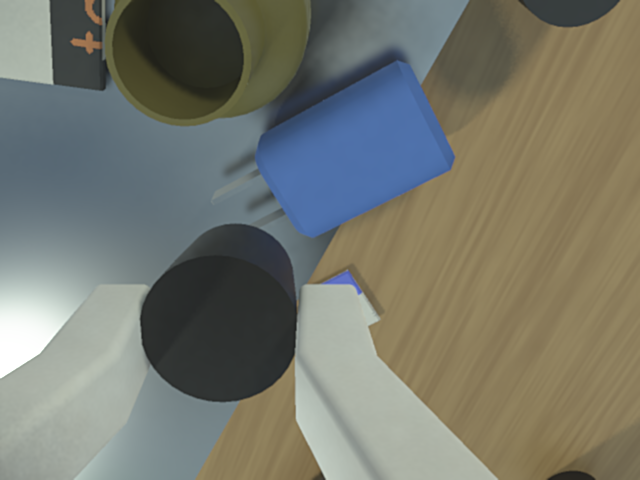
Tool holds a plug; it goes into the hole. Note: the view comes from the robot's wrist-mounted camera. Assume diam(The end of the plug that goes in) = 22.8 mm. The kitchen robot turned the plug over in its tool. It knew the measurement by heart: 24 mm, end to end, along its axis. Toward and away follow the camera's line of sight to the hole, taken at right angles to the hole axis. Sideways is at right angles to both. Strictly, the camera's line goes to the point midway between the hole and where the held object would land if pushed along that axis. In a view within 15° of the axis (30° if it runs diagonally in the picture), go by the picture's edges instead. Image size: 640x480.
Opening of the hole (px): (178, 55)
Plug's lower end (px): (237, 277)
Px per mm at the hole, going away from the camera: 5.6
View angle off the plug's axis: 21°
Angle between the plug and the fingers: 7°
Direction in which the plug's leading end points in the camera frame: [0.00, -0.28, 0.96]
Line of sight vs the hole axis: 17°
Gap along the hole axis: 11.1 mm
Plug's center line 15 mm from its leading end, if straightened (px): (225, 322)
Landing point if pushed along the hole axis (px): (244, 250)
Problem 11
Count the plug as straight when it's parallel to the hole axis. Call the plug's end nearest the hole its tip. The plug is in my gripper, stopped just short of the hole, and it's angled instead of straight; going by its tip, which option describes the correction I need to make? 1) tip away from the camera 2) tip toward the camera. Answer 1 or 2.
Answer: 2
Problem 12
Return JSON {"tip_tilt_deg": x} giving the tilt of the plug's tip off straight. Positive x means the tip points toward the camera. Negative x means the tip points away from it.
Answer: {"tip_tilt_deg": -10}
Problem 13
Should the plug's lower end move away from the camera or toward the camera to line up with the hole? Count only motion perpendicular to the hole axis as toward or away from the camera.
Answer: Toward
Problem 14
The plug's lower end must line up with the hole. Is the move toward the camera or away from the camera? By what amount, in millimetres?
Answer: 29.4 mm toward
